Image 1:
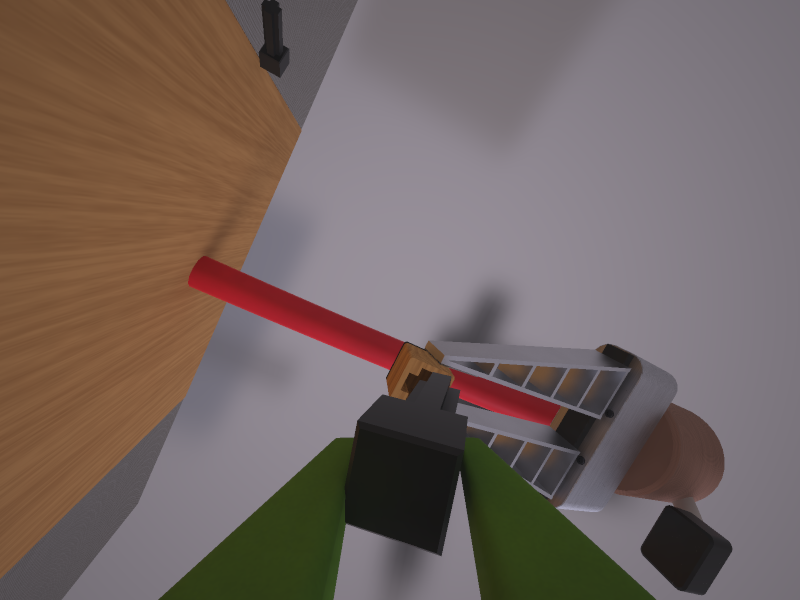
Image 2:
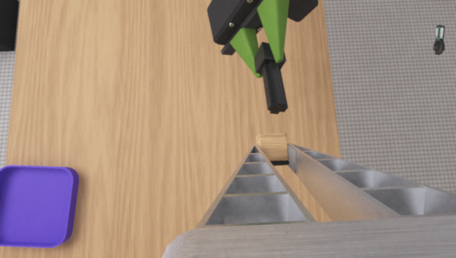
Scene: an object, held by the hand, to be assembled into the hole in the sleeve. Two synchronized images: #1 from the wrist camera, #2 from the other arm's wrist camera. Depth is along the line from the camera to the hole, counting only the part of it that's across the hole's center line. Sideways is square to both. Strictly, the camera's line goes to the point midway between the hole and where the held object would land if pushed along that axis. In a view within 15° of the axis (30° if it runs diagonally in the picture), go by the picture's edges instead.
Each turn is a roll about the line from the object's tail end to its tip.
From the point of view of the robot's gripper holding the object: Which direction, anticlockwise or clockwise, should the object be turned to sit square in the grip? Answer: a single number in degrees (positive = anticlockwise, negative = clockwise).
11.3
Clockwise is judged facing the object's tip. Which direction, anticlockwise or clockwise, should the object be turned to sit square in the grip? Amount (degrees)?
Clockwise, 11.3°
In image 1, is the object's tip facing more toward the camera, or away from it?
Away
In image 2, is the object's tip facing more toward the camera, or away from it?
Toward
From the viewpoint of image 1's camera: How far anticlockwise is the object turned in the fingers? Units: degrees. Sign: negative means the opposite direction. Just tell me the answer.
-11.3
